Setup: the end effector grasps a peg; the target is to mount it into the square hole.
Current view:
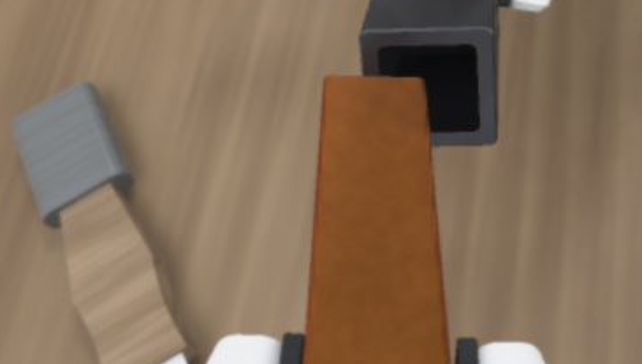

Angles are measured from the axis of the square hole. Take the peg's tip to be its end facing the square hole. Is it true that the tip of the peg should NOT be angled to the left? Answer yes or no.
yes

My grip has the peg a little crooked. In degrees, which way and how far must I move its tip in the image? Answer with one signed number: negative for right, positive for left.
-7°

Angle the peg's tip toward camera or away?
away

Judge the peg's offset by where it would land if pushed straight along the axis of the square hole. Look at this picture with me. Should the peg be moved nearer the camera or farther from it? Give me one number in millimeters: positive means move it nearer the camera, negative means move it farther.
+1.8 mm

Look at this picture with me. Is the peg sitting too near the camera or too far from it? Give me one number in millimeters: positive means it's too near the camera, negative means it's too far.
-1.8 mm

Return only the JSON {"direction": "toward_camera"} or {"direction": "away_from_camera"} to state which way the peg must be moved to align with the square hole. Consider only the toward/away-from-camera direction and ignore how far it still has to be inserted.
{"direction": "toward_camera"}

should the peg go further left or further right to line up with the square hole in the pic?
further right

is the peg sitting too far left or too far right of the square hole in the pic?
too far left

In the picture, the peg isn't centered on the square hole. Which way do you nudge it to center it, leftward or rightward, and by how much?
Rightward, 7.2 mm

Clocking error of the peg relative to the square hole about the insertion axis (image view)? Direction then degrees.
CW 7 deg
